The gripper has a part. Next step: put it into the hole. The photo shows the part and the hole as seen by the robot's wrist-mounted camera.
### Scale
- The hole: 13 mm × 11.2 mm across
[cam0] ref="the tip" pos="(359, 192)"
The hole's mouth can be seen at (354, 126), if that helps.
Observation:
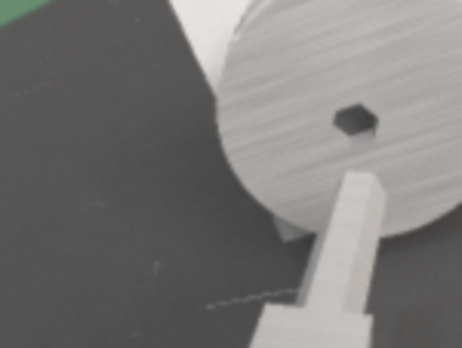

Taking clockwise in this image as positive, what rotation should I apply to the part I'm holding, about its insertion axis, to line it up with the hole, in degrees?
-21°
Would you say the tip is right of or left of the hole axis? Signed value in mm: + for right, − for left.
-0.2
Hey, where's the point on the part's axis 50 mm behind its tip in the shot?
(321, 336)
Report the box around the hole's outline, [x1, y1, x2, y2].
[331, 103, 378, 148]
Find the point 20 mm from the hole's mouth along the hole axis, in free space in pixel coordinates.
(358, 163)
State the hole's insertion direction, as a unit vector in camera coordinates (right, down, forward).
[0.02, -0.54, 0.84]
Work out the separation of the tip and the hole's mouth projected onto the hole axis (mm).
33.0 mm
